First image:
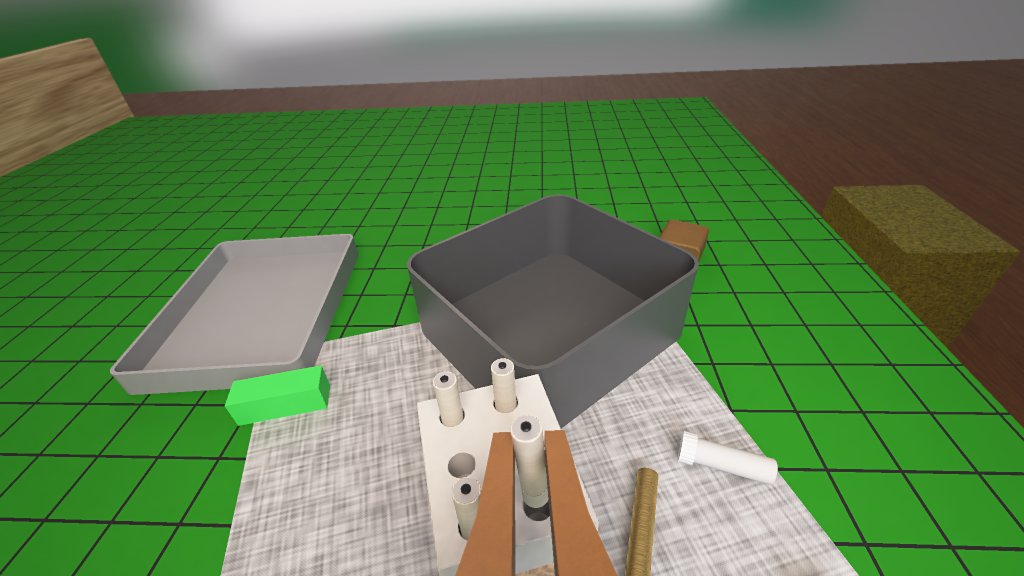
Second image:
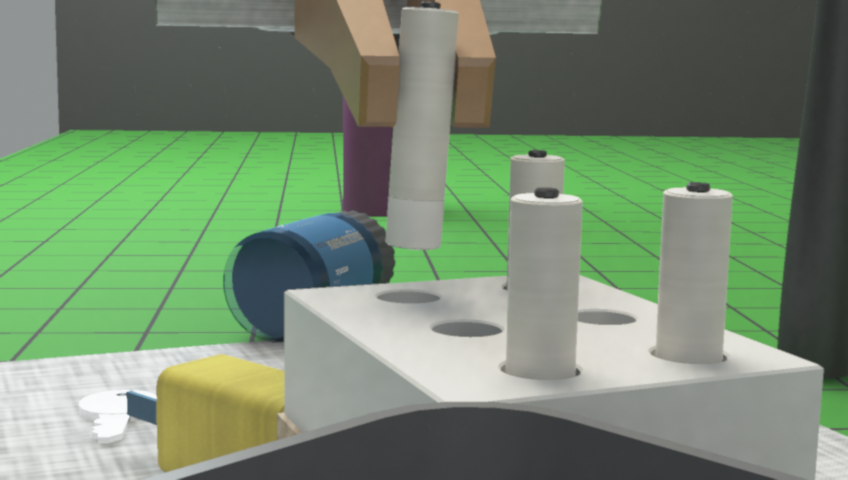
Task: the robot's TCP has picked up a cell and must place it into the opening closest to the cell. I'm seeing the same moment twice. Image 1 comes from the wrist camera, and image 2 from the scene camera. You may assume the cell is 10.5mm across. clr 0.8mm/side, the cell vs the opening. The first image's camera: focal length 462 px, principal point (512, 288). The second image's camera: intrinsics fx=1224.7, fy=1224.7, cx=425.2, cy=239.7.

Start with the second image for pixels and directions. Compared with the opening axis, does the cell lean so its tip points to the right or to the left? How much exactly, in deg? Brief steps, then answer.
Tip at (413, 245)
30 mm back along its center line: (424, 85)
If it were straight, that would be at (415, 85)
The difference has a component of 9.1 px to the right
At about 5.41 px/mm, that's 9.1 / 5.41 = 1.7 mm
Its top leans asin(1.7 / 30) = 3° that way, so its tip points to the left
Answer: 3 degrees left
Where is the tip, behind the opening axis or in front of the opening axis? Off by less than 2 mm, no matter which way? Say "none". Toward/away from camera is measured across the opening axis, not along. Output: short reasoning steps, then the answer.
The second image: tip at (413, 245), opening at (408, 296)
The first image: tip at (536, 494), opening at (538, 505)
Let g be the gap along the axis, d the offset away from the second image's camera, and s the offset to the right in the second image
s ≈ 0.7 mm
In the second image it looks 9.5 mm out along the axis: 0.98 g + 0.21 d = 9.5
In the first image it looks 3.7 mm out along the axis: 0.45 g - 0.89 d + 0.1 s = 3.7
Solving: g = 9.5 mm, d = 0.7 mm
Answer: none
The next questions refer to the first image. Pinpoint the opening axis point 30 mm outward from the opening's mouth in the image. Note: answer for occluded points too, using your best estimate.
(537, 463)
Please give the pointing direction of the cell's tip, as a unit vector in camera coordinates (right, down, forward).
[0.11, 0.78, 0.62]
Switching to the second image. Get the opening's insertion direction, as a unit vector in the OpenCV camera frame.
[-0.02, 0.99, 0.17]
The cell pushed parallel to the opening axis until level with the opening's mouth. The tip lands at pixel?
(412, 295)
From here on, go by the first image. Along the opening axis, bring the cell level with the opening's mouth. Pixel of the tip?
(536, 507)
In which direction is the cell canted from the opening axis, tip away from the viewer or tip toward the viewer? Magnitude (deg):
1 degree away
